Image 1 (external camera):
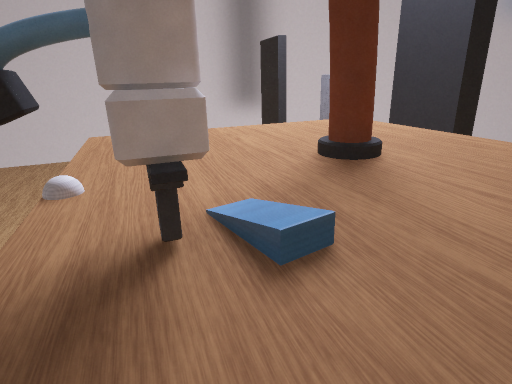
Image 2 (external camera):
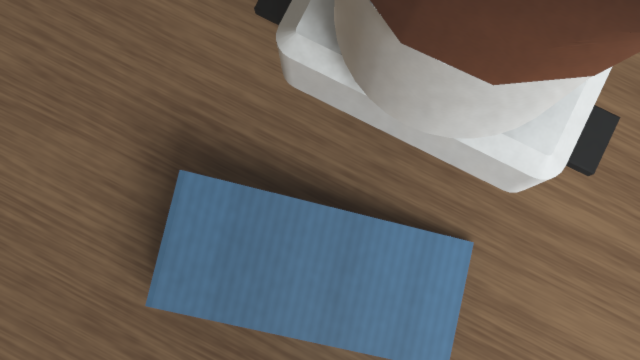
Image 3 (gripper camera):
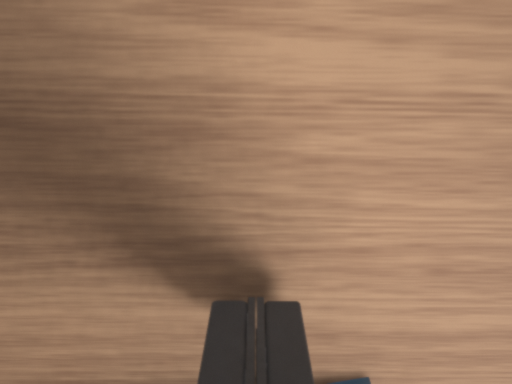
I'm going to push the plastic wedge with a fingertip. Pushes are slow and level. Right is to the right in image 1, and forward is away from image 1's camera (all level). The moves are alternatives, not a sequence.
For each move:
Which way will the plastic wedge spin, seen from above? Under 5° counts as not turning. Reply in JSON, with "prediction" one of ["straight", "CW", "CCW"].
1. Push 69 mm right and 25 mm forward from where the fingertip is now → {"prediction": "CW"}
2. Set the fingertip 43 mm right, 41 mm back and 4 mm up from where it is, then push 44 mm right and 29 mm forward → {"prediction": "CCW"}
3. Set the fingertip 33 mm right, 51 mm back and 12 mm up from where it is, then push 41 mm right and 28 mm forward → {"prediction": "CCW"}
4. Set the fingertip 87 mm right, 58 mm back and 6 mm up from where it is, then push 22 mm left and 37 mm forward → {"prediction": "CW"}
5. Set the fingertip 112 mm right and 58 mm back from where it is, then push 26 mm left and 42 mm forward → {"prediction": "straight"}
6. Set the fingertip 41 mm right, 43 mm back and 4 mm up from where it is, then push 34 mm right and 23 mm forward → {"prediction": "CCW"}
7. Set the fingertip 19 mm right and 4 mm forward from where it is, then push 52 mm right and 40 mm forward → {"prediction": "CW"}
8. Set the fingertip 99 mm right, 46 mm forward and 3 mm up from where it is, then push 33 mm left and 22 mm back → {"prediction": "CCW"}
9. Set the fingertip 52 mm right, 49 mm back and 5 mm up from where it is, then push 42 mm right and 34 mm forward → {"prediction": "CCW"}
